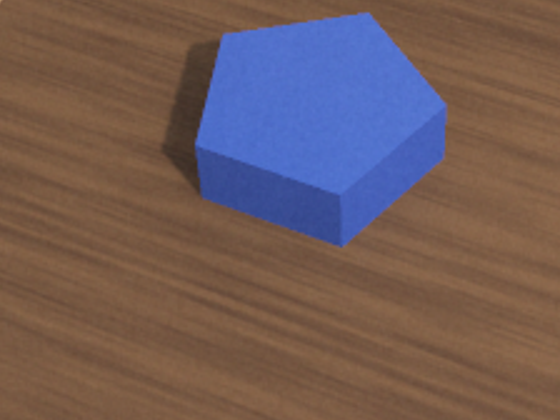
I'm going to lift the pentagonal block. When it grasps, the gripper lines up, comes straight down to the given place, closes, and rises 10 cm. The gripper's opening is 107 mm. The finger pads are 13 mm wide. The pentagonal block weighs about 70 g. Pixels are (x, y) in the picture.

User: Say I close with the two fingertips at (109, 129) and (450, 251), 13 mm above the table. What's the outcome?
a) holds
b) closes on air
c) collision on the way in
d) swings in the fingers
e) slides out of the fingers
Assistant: a
